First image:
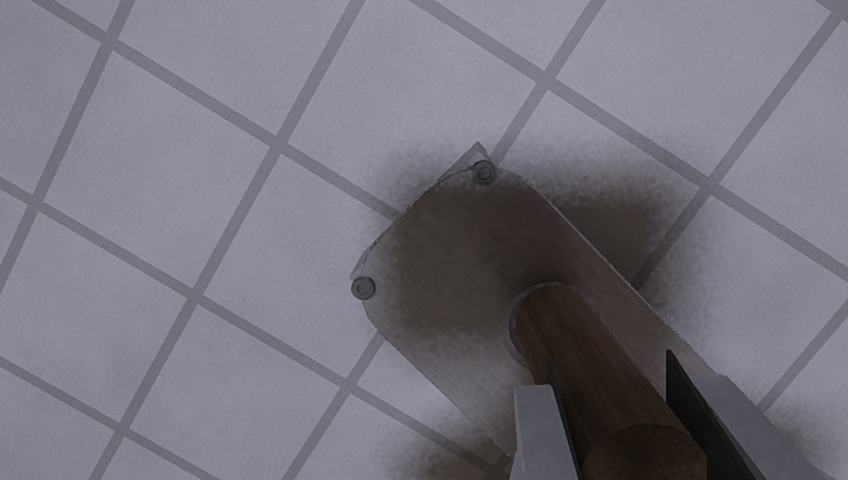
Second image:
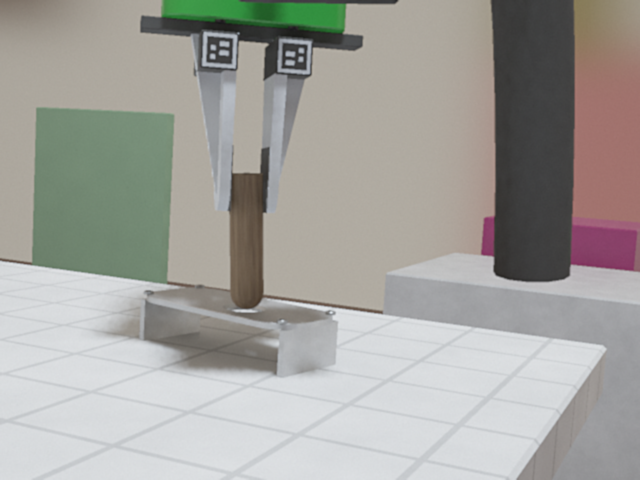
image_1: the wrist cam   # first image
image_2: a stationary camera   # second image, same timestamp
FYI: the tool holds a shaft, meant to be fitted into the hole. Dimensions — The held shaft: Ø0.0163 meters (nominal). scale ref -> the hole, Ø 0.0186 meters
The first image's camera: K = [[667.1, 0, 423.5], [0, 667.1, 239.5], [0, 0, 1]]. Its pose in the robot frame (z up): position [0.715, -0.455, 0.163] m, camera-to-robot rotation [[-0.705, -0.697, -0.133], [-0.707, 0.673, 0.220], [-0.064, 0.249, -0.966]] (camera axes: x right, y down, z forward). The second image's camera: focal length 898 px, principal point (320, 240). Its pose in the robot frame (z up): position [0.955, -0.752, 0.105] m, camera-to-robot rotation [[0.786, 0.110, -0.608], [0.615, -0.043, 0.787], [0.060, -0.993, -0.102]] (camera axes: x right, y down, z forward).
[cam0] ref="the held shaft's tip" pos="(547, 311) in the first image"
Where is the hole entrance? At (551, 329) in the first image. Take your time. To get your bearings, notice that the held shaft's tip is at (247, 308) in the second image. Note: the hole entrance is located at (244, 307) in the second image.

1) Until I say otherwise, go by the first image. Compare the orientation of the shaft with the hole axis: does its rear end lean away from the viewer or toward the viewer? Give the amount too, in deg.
Toward, 0.7°
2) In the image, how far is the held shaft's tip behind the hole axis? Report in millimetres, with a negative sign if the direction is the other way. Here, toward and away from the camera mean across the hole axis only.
-4
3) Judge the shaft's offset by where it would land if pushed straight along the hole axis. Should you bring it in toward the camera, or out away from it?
Out away from it
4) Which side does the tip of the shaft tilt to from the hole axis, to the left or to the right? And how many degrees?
Left, 4.0°
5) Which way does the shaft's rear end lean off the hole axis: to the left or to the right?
Right
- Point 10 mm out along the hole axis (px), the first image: (557, 347)
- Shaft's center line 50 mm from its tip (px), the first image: (610, 422)
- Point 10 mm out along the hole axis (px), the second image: (245, 287)
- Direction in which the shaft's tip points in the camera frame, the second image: [0.00, 0.99, 0.14]
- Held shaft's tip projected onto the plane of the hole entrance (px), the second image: (247, 309)
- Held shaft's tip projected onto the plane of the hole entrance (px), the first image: (547, 311)
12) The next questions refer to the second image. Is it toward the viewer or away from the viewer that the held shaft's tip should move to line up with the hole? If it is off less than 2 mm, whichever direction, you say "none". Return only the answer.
Away
